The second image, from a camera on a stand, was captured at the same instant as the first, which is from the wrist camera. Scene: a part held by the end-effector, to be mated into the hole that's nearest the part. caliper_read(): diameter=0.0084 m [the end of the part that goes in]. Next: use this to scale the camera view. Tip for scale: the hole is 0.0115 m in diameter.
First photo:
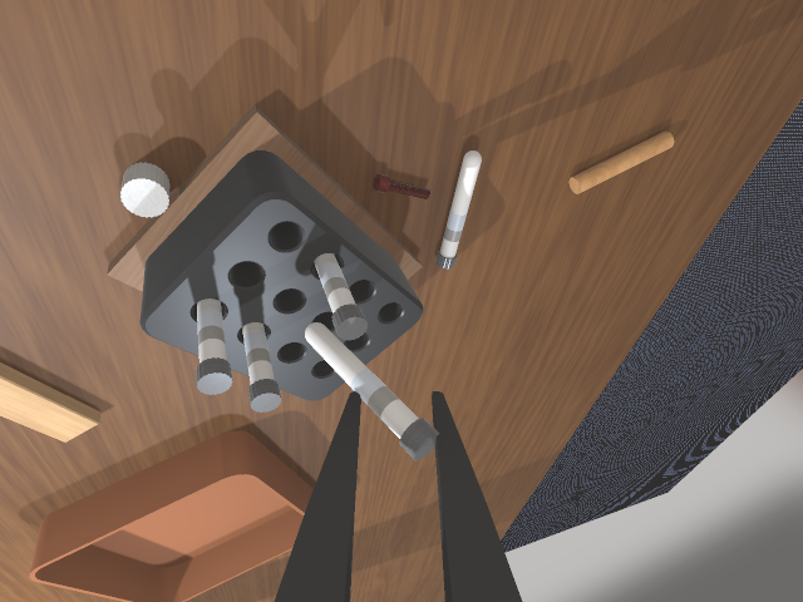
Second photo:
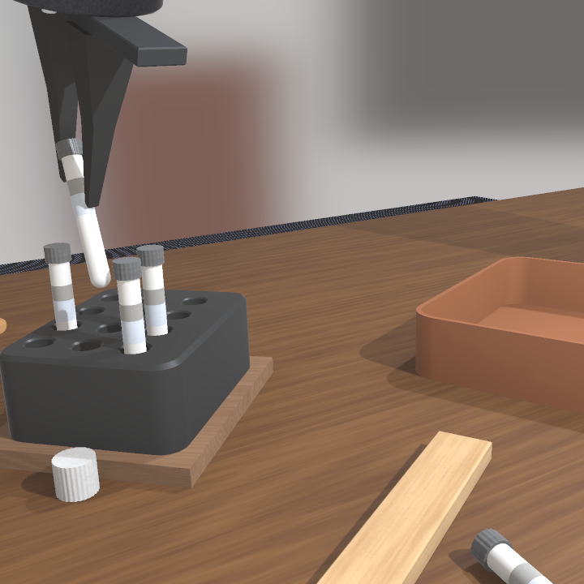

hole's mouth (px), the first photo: [289, 301]
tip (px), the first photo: [310, 327]
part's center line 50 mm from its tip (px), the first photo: [399, 418]
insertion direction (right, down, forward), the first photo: [-0.34, -0.64, 0.69]
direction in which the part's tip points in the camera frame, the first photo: [-0.65, -0.53, 0.55]
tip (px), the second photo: [102, 287]
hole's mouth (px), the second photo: [111, 327]
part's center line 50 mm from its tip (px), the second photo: [74, 171]
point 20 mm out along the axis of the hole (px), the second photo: [106, 281]
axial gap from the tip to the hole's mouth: 16.6 mm
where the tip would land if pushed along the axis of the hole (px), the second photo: [107, 325]
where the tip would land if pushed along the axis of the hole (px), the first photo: [301, 299]
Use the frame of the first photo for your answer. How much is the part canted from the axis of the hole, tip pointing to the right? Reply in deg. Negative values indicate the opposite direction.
-21
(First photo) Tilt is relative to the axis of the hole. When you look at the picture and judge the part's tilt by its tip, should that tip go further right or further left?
The tip should go further right.
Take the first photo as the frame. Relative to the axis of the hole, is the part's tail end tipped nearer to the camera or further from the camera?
further
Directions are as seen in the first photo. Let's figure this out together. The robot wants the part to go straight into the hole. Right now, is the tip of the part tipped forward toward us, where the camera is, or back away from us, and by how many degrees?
Forward toward us, 2 degrees.
